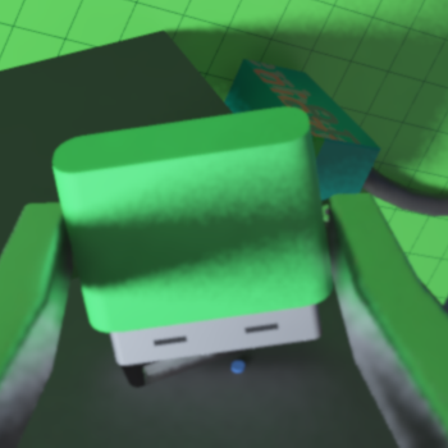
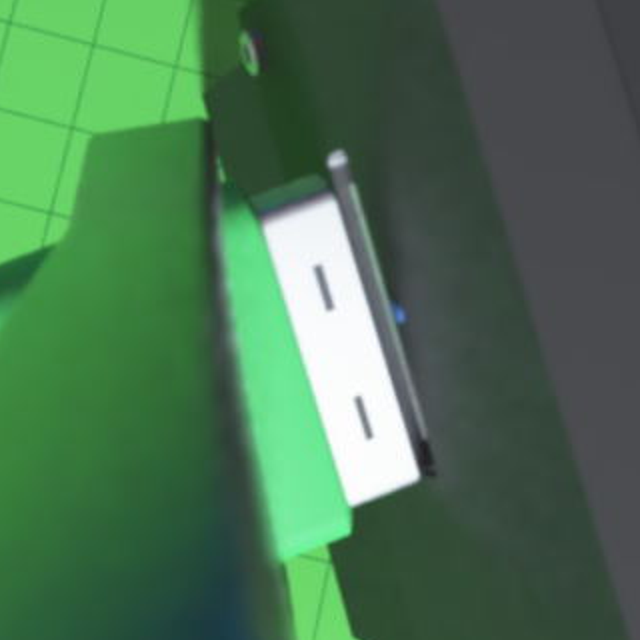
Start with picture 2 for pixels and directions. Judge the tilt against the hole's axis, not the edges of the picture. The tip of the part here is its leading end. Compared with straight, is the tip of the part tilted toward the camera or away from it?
The tip is tilted 5.4° toward the camera.
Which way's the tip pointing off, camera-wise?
Toward the camera.
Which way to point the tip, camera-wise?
Away from the camera.
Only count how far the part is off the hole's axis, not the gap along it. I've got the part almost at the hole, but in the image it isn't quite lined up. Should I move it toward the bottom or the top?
top
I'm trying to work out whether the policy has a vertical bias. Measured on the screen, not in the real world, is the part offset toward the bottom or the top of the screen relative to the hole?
Bottom
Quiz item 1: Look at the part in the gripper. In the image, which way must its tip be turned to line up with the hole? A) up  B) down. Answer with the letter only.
B
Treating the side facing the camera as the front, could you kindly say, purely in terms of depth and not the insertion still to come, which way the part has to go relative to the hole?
Toward the back
